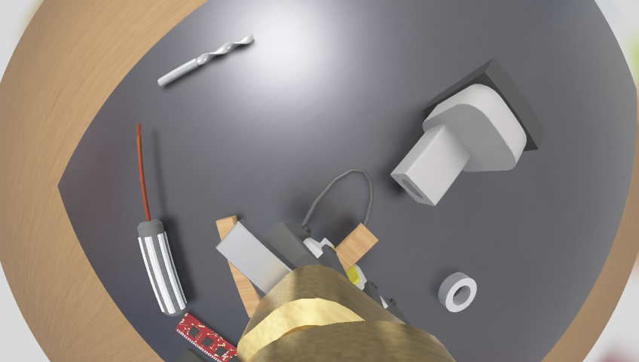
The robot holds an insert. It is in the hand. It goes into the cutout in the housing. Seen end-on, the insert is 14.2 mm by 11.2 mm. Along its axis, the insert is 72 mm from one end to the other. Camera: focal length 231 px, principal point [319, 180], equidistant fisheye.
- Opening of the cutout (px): [411, 189]
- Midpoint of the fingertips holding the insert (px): [330, 265]
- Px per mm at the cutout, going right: 1.8
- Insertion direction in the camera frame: [0.68, -0.73, 0.00]
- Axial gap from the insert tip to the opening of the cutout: 33.3 mm
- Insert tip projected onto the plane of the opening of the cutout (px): [408, 187]
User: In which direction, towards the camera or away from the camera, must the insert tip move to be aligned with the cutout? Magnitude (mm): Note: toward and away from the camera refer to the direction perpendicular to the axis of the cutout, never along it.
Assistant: Hard to tell from this view: somewhere between 7.0 mm towards and 3.0 mm away. I'd look again from closer, or from another side.
